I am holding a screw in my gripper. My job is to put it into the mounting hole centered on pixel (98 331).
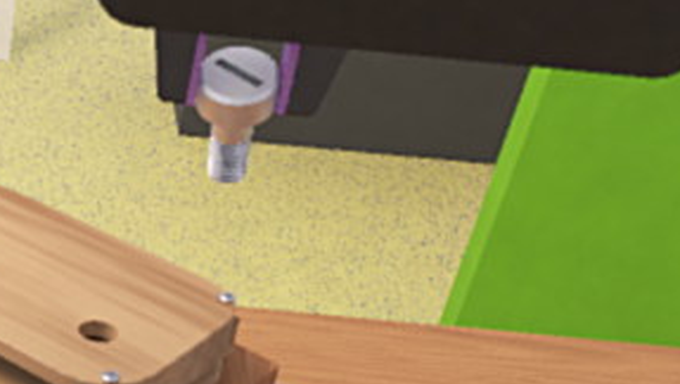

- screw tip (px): (227, 170)
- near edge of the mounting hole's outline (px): (95, 342)
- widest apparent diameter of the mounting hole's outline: 41 px
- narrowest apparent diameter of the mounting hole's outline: 22 px
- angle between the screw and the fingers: 23.6 degrees
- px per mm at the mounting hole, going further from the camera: 2.4
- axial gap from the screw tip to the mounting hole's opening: 39.8 mm
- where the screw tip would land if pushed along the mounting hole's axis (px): (191, 331)
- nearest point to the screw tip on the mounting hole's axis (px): (125, 169)
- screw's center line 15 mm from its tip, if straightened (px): (242, 102)
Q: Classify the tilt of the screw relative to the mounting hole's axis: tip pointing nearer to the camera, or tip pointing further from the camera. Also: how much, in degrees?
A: further, 23.1 degrees
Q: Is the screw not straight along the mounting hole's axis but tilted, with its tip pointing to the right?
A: yes
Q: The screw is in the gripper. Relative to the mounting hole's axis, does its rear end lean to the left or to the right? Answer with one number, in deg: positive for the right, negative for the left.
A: -4.9
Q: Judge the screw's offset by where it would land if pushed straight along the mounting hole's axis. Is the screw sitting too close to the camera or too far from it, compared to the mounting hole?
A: Too far
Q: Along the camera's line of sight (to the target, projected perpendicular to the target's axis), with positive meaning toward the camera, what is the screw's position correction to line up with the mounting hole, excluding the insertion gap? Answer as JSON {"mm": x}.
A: {"mm": 7.0}
